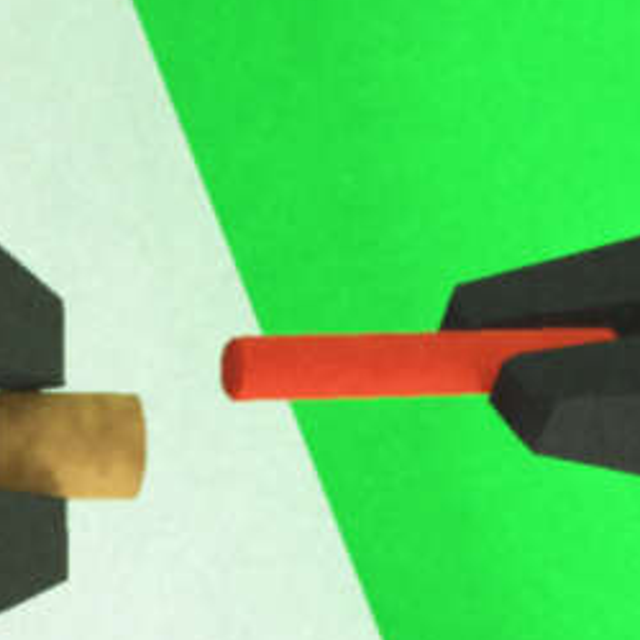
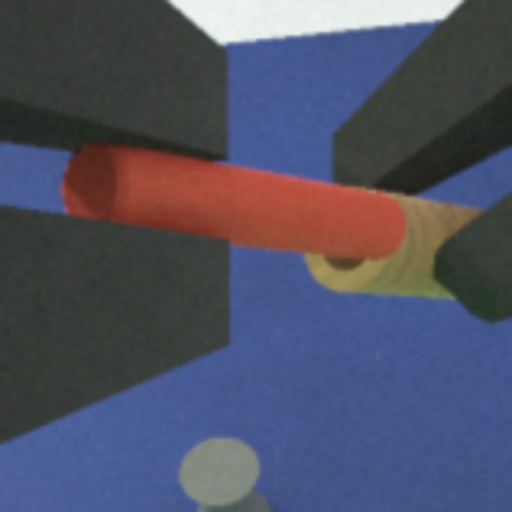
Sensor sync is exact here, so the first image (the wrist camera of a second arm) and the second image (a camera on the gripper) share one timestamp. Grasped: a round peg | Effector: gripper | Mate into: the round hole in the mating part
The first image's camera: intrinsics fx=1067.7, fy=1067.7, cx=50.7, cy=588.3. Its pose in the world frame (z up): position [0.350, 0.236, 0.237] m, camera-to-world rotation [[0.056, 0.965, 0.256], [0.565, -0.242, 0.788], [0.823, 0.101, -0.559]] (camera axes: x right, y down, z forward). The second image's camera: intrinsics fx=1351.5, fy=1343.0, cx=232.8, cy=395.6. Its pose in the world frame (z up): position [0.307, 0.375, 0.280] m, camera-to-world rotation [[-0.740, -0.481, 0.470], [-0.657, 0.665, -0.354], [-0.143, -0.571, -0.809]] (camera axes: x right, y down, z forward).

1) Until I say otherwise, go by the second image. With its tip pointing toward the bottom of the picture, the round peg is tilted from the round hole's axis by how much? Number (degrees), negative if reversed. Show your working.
Tip at (379,227)
30 mm back along its center line: (141,192)
If it were straight, that would be at (125,193)
The difference has a component of 2.4 px toward the top of the picture
At about 15.86 px/mm, that's 2.4 / 15.86 = 0.2 mm
Its tail end leans asin(0.2 / 30) = 0° that way
Answer: 0

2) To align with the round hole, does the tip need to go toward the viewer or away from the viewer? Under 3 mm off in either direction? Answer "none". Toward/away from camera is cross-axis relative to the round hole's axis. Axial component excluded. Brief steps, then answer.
The second image: tip at (379,227), round hole at (345,239)
The first image: tip at (227,369), round hole at (132,446)
Let g be the gap along the axis, d the offset away from the second image's camera, and s the offset downward in the second image
s ≈ -1.4 mm
In the second image it looks -2.6 mm out along the axis: 0.56 g + 0.83 d + 0.01 s = -2.6
In the first image it looks 7.9 mm out along the axis: 0.97 g - 0.11 d - 0.23 s = 7.9
Solving: g = 6.9 mm, d = -7.8 mm
Answer: Away

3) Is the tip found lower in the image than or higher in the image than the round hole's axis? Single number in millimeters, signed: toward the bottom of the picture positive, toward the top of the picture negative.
-1.4

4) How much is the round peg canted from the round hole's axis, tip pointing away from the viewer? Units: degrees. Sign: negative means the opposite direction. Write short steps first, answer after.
If it were straight, the round peg would be seen about 33° from end-on
It's seen about 30° from end-on
Its tail end leans 33 - 30 = 3° toward the viewer, so its tip points away from the viewer
Answer: 3

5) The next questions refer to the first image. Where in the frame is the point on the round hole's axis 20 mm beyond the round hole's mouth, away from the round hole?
(345,447)

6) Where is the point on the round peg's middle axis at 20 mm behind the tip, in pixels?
(449,363)

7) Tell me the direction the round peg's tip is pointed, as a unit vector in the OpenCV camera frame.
[-0.99, 0.06, -0.15]

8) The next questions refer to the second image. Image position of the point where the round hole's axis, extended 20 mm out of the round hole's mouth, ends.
(201,222)

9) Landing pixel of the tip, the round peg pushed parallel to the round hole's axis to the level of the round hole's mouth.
(423,233)

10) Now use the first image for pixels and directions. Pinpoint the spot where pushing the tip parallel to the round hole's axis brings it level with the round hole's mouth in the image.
(147,368)
